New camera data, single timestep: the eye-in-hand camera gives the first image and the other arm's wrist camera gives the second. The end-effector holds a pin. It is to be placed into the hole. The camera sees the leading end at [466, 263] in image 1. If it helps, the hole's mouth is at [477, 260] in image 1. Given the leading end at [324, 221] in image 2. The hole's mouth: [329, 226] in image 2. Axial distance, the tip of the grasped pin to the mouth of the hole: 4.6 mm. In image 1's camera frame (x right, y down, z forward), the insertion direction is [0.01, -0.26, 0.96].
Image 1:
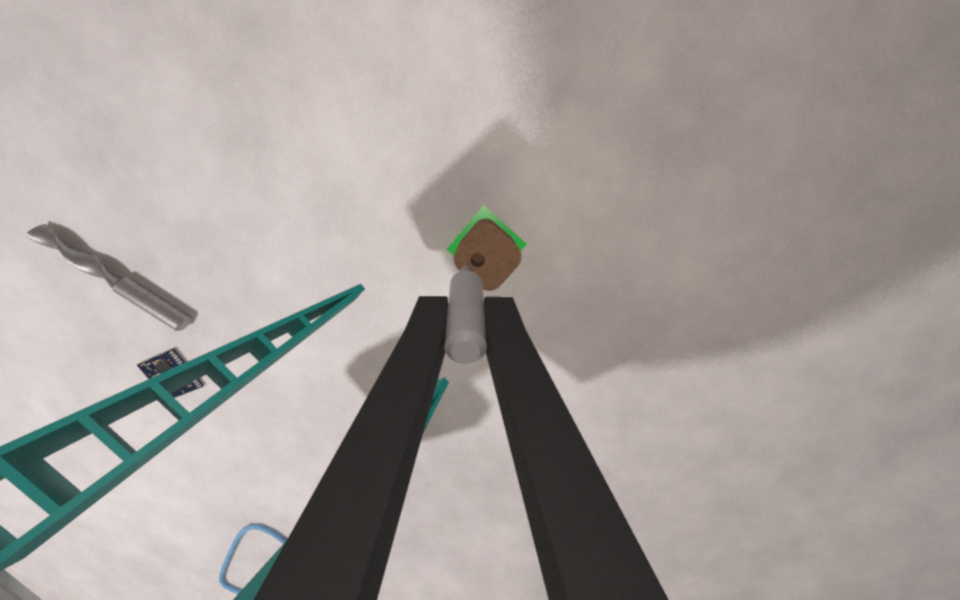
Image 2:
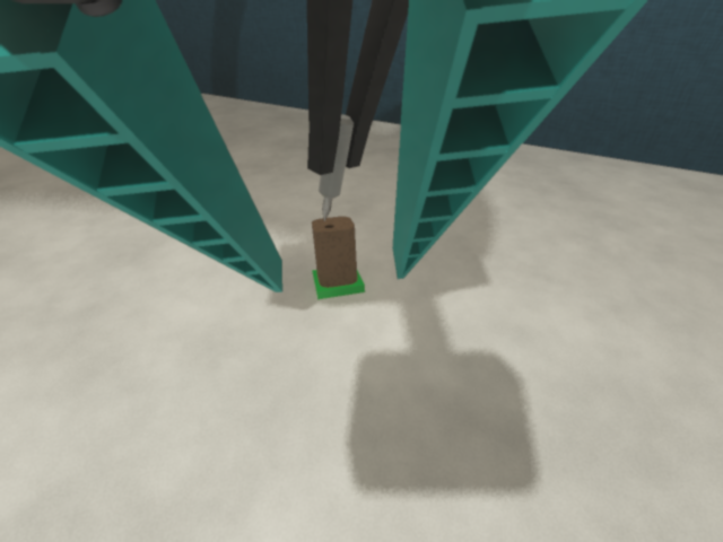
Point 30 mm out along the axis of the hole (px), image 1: [476, 274]
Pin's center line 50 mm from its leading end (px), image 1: [465, 337]
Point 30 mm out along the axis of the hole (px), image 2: [325, 174]
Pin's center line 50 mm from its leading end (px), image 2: [339, 131]
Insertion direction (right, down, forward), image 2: [0.04, 0.88, 0.47]
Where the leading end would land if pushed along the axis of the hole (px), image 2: [325, 228]
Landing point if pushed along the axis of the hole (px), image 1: [466, 261]
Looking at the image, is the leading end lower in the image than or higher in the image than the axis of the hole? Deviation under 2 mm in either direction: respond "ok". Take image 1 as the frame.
ok
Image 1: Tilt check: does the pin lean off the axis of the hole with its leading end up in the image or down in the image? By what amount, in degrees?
Up, 16°
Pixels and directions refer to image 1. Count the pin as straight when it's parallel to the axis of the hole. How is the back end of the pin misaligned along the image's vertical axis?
Tilted down
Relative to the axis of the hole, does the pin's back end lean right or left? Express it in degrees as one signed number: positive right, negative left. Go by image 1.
2
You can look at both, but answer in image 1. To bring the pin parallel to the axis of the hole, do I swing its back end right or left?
Left
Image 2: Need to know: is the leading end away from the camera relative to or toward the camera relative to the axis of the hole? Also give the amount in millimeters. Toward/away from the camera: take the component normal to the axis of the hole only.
Toward, 3.7 mm
